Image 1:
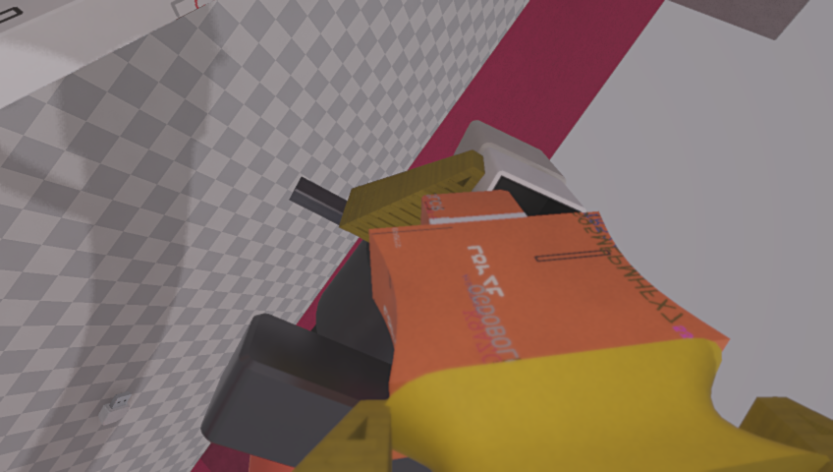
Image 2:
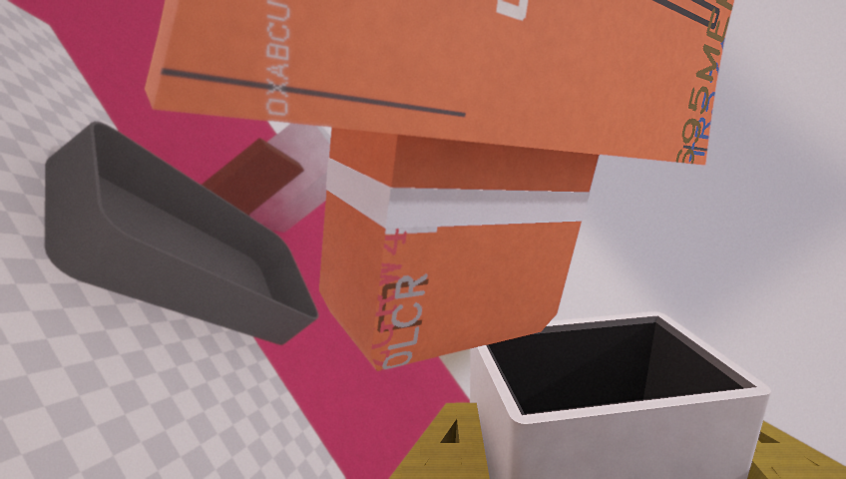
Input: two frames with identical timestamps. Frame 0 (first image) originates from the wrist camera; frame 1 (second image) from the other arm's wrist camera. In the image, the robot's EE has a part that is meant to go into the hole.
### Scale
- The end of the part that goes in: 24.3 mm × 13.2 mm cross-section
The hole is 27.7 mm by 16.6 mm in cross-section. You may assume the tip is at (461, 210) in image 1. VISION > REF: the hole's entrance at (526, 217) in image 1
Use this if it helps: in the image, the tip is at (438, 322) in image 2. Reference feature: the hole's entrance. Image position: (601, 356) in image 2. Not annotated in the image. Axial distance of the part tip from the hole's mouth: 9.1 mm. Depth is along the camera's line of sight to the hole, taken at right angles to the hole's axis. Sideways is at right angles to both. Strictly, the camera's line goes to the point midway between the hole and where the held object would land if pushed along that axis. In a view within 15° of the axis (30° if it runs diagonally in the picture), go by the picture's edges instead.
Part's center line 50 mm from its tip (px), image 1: (529, 345)
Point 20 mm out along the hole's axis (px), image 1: (544, 251)
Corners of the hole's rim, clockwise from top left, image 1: (502, 177), (578, 212), (548, 253), (475, 223)
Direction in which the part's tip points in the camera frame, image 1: [-0.16, -0.56, 0.82]
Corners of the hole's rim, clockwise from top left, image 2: (485, 334), (656, 318), (746, 384), (525, 410)
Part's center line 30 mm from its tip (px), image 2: (486, 41)
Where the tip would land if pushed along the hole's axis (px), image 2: (439, 387)
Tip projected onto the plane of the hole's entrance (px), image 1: (458, 197)

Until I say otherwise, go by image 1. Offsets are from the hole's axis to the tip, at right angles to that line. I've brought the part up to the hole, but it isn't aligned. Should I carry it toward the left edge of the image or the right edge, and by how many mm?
The right edge, 16.9 mm

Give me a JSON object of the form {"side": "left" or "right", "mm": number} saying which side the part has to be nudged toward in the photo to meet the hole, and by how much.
{"side": "right", "mm": 16.9}

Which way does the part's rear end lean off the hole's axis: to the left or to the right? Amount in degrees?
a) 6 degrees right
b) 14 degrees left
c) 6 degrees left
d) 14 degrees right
a

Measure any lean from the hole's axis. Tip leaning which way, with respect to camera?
Toward the camera.

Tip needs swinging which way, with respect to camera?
Away from the camera.

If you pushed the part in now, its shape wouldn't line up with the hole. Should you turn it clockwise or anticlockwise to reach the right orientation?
Turn it clockwise.

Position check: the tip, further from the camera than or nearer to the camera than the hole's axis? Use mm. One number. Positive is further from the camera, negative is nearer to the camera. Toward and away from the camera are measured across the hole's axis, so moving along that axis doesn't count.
-15.5
